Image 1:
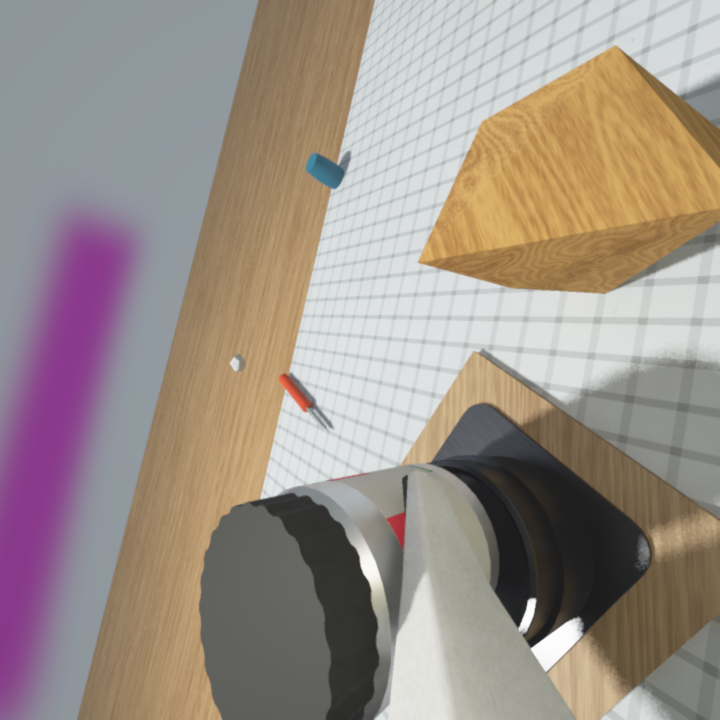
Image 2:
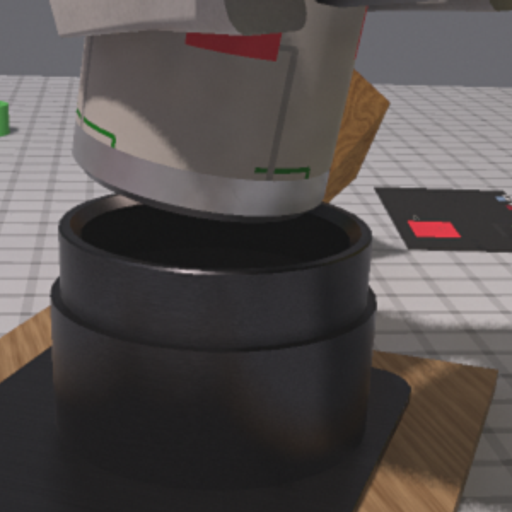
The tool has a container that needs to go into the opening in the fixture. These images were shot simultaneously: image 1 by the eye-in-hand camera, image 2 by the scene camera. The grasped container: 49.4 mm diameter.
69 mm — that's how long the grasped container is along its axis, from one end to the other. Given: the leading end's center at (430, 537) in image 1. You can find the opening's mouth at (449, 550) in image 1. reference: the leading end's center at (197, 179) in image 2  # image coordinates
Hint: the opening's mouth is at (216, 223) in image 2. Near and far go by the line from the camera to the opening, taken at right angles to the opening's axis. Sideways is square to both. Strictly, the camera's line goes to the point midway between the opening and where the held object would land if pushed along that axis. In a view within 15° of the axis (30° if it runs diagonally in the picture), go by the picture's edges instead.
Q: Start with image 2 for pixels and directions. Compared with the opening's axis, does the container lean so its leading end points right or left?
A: left

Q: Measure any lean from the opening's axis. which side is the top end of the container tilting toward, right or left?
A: right

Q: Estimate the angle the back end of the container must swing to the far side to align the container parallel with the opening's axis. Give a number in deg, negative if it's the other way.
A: 3

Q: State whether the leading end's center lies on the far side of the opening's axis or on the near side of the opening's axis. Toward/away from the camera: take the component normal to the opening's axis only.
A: far side

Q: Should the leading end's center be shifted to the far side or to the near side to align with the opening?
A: near side

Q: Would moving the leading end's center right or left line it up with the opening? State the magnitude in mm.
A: 3.8 mm right

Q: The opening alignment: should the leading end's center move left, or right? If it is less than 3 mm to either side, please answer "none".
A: right

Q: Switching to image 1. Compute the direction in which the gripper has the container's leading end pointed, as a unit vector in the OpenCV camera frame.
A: [0.66, 0.12, 0.74]

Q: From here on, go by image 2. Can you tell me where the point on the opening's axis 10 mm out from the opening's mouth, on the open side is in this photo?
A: (217, 172)

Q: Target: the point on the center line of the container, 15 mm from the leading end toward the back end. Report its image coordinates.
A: (211, 103)

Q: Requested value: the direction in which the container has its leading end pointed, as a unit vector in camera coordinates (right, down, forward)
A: [-0.19, 0.87, 0.45]

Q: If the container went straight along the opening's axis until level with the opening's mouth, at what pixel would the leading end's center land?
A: (197, 217)

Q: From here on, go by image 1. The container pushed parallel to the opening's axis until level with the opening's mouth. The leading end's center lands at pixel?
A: (443, 534)
